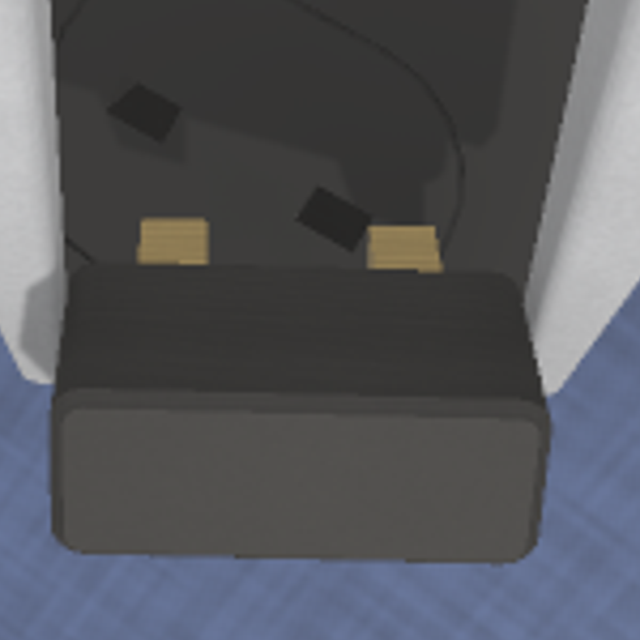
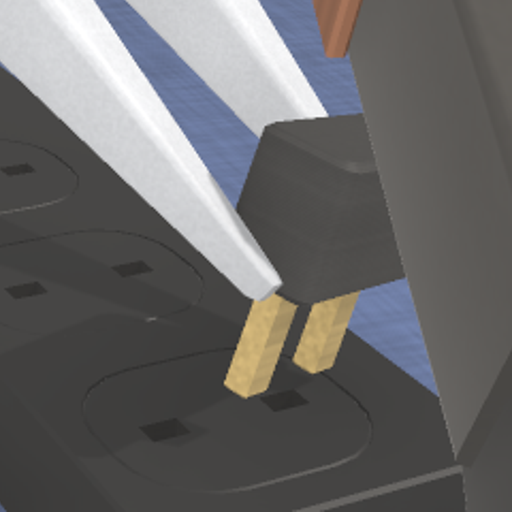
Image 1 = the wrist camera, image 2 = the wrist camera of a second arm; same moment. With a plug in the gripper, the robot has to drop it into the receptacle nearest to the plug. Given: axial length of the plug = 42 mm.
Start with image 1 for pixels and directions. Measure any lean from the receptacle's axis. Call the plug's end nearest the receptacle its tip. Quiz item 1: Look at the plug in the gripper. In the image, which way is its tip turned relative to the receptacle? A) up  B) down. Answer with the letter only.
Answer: A

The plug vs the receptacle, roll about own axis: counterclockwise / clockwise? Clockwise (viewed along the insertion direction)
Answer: counterclockwise

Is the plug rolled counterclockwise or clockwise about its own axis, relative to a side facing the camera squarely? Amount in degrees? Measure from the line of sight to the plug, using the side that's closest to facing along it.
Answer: 5° clockwise

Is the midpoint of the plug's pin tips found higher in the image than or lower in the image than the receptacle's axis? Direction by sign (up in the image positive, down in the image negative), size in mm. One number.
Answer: -5

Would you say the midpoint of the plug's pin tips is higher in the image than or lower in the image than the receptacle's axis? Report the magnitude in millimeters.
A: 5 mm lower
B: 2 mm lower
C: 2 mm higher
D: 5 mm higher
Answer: A

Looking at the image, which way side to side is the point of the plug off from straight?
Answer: Left
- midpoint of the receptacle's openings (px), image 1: (238, 163)
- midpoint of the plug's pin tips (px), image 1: (287, 238)
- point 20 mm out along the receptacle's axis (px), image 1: (186, 225)
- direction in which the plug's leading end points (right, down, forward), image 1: [0.00, -0.48, 0.88]
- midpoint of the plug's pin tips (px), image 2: (278, 377)
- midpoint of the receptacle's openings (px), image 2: (225, 415)
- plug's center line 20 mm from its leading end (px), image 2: (320, 263)
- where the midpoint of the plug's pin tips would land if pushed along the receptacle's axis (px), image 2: (276, 410)
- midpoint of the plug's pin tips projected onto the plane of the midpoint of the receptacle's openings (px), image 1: (299, 220)

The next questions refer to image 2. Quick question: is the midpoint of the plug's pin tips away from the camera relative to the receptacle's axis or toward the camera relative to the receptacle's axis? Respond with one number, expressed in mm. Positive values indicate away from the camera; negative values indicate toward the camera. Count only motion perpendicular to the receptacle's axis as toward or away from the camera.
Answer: 3

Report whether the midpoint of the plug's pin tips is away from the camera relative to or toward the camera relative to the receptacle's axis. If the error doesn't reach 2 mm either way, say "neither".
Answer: away
